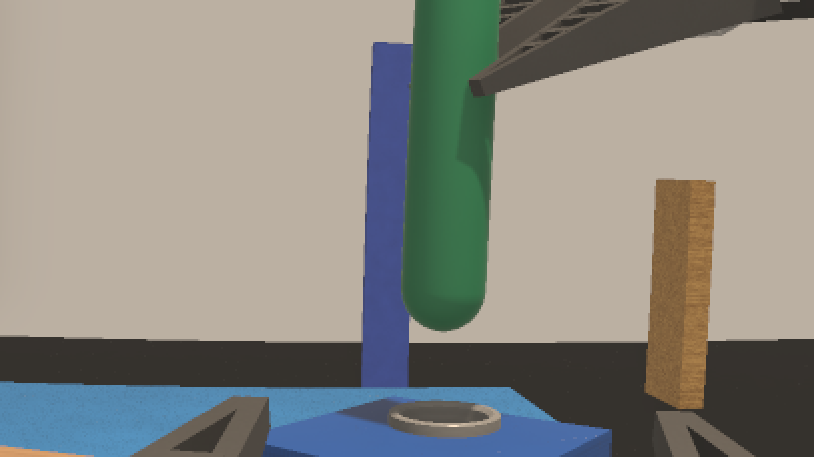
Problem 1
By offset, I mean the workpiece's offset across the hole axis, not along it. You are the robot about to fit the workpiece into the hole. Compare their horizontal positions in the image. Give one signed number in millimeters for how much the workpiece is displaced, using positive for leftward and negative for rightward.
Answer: +2 mm

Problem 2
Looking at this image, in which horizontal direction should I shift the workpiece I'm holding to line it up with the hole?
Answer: To the right.

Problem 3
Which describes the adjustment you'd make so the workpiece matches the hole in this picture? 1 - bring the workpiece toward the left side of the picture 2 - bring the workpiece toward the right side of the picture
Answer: 2
